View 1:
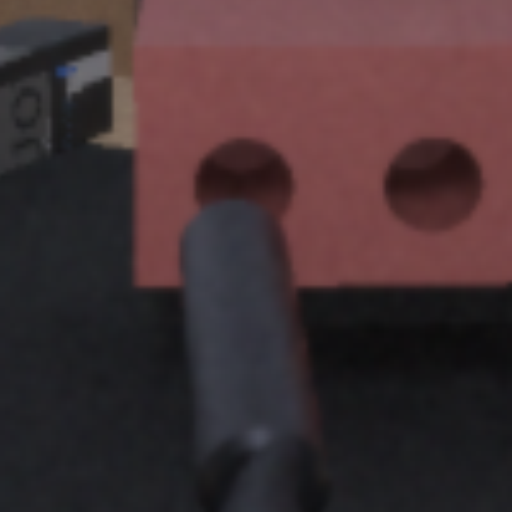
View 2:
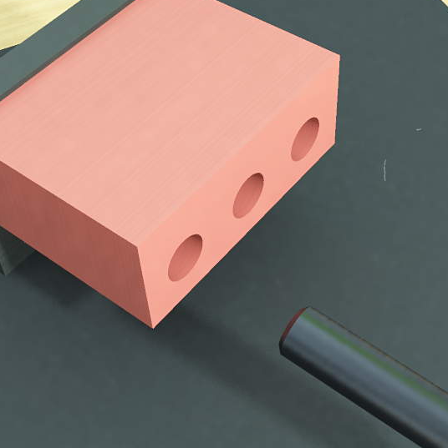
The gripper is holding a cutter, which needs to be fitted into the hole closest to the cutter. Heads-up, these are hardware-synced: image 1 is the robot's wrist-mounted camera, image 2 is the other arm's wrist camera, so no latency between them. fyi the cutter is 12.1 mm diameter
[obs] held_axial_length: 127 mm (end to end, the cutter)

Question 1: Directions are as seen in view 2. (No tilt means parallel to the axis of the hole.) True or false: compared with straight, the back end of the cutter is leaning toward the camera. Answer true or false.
false
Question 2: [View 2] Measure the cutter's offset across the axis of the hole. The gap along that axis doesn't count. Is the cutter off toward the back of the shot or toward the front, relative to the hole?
Toward the front
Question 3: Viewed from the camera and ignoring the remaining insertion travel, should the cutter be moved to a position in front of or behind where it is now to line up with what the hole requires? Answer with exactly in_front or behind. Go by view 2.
behind
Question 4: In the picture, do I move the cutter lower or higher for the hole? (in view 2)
Move it higher in the picture.
